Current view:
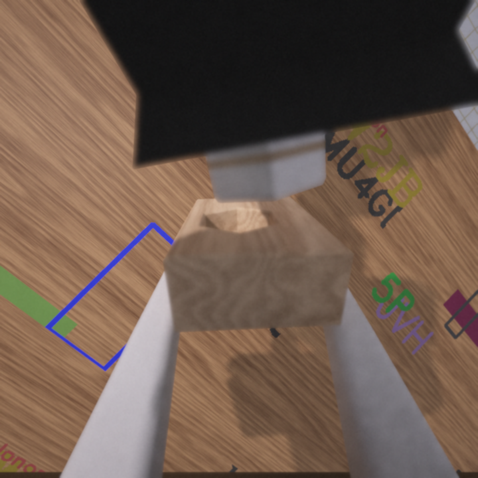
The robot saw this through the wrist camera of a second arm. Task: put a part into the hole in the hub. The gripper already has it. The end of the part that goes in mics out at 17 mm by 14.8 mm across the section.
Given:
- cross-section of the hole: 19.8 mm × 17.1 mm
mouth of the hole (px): x=238, y=217
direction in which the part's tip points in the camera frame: [0.17, 0.91, 0.38]
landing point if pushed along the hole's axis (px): x=264, y=252
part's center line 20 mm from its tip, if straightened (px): x=270, y=17
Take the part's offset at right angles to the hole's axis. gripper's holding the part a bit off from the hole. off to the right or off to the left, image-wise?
to the right
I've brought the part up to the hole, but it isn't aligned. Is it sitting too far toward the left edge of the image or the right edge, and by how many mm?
The right edge, 5.2 mm
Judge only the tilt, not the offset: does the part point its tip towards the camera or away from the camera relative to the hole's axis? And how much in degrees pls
away, 1 degree
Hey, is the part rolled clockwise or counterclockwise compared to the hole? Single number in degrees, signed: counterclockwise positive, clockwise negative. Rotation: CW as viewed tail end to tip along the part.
-1
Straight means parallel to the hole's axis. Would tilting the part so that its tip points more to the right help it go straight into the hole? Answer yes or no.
no
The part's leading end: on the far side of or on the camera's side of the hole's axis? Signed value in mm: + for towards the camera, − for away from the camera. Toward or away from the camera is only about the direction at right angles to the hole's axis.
19.8
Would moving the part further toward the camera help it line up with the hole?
No
